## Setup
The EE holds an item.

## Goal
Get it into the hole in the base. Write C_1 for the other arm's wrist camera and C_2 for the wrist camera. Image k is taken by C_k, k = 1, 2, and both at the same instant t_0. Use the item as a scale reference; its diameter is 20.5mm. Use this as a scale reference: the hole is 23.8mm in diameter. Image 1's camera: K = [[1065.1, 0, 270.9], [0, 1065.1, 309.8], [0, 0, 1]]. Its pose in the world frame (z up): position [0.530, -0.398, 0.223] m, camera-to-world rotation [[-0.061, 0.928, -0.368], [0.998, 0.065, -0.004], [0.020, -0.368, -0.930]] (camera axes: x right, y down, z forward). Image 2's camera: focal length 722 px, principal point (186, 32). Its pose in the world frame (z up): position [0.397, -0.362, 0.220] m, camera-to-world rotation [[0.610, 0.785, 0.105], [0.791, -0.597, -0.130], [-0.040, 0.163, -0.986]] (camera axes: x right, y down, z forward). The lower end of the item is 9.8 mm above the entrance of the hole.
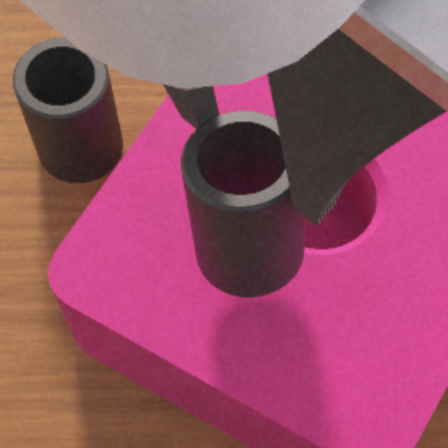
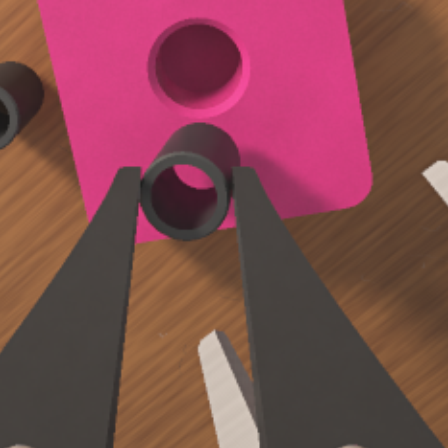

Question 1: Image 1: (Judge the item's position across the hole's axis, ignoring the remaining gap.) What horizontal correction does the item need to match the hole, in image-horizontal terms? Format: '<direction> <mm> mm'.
right 13 mm
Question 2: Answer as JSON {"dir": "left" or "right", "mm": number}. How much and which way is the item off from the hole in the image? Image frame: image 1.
{"dir": "left", "mm": 13}
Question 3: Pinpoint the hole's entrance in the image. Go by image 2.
(198, 68)
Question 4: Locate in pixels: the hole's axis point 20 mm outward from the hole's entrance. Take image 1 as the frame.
(326, 141)
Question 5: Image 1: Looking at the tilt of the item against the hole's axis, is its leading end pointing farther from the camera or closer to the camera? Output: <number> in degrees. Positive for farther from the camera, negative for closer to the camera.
-7
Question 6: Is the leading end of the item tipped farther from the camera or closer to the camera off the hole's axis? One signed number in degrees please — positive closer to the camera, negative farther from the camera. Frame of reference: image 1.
7
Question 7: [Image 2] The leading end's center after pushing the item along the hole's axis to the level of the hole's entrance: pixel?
(201, 148)
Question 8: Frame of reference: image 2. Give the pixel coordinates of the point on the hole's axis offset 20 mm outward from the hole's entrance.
(196, 86)
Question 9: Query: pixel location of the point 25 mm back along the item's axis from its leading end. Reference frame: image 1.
(243, 172)
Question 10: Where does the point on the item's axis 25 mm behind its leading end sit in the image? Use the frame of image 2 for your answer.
(186, 191)
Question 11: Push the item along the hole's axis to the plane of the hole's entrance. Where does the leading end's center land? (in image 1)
(249, 271)
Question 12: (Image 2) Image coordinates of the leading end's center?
(201, 160)
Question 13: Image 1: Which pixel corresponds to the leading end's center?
(250, 250)
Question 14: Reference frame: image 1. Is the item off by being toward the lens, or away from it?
Toward the lens, 19 mm.
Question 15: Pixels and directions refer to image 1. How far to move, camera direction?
19 mm away from the camera.
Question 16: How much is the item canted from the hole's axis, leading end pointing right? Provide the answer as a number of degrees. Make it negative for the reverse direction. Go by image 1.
3
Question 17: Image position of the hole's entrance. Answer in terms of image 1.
(320, 192)
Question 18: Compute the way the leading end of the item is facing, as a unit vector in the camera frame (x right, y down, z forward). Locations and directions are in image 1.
[0.03, 0.47, 0.88]
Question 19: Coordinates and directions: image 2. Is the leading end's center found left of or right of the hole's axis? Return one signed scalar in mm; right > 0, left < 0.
3
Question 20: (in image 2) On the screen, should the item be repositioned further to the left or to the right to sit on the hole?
It should be repositioned further to the left.
